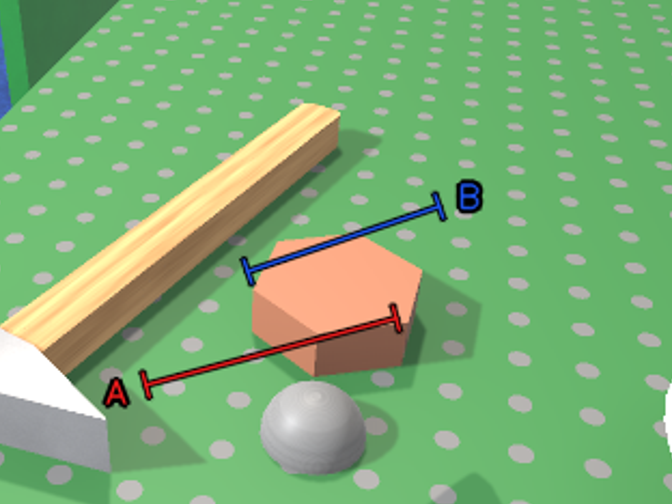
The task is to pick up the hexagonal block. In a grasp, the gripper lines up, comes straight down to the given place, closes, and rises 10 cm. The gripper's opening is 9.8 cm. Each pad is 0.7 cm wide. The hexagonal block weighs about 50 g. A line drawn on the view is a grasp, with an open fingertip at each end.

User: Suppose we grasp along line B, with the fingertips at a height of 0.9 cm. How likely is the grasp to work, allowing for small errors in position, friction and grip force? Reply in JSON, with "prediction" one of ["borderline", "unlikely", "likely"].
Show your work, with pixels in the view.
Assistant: Open fingertips: (247, 271) and (439, 206)
Way in: clear.
The fingers overlap it by 1.2 cm from their tips.
They only catch its edge, so the first finger pushes it aside.
Answer: {"prediction": "unlikely"}
